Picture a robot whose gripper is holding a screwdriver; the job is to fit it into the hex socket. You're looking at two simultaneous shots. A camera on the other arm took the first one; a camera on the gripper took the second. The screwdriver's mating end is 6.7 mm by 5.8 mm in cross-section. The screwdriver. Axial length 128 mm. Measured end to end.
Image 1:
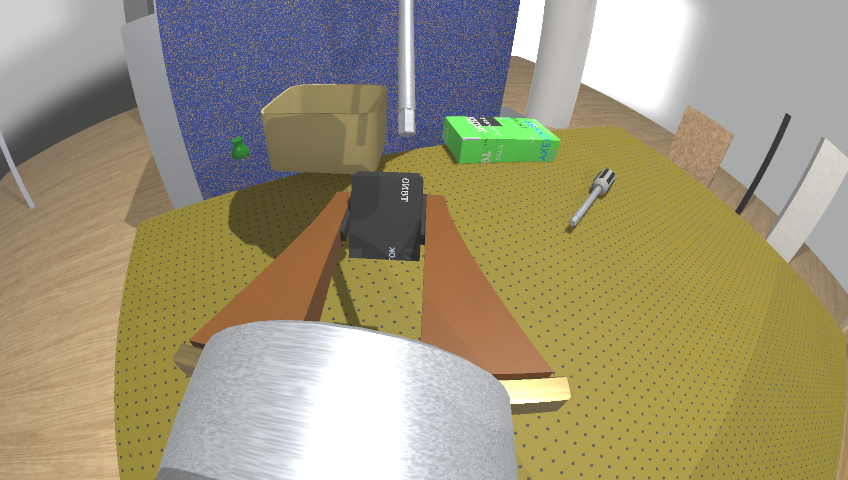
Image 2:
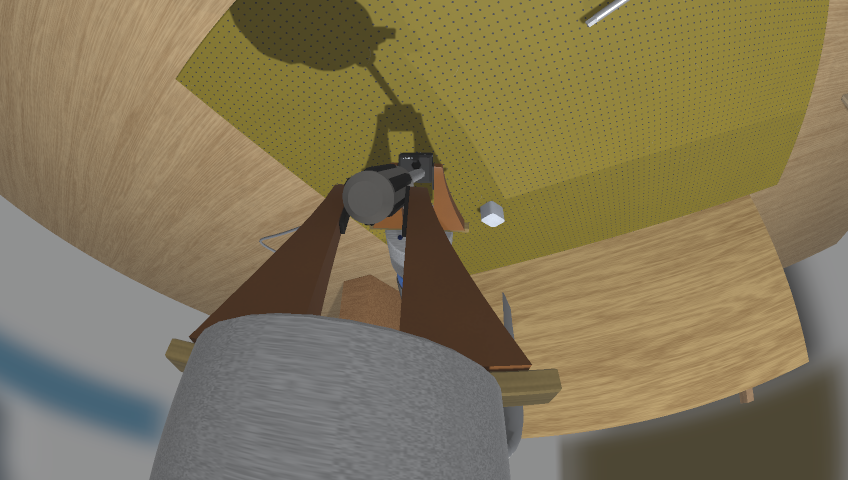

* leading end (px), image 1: (407, 134)
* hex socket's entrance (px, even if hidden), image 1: (393, 176)
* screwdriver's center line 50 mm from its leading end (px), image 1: (406, 29)
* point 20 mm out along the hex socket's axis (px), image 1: (396, 127)
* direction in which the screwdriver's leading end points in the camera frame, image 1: [0.03, 1.00, 0.00]
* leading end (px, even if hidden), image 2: (420, 173)
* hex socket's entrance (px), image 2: (416, 164)
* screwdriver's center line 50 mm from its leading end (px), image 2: (408, 178)
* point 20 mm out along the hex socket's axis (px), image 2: (413, 167)
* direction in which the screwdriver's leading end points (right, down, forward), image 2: [0.13, -0.26, 0.96]
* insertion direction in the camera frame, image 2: [0.06, -0.32, 0.94]
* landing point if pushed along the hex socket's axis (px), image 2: (422, 170)
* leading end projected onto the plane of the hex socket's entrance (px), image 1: (404, 175)

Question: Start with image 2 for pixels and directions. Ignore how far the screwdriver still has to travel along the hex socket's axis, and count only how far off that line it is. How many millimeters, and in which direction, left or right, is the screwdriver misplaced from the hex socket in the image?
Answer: 4.5 mm, right

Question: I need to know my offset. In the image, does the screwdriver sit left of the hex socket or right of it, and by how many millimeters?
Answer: Right of it, 4.5 mm

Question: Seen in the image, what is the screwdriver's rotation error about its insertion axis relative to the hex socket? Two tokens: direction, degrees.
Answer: anticlockwise 20

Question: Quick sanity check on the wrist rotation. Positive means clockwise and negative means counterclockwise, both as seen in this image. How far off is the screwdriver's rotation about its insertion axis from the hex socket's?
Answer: -20°

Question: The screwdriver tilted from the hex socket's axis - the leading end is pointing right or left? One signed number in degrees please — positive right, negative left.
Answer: 4

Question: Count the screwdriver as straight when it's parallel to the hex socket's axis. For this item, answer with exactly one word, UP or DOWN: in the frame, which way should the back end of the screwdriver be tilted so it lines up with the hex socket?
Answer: DOWN

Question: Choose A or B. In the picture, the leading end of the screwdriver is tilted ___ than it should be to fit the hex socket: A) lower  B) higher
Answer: A

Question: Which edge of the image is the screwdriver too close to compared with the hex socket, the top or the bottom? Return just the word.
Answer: bottom

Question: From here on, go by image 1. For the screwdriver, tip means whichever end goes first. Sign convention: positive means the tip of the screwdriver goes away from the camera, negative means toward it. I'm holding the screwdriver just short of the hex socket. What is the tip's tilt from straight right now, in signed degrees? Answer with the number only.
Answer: -4

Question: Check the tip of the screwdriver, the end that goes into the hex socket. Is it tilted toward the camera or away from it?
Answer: Toward the camera
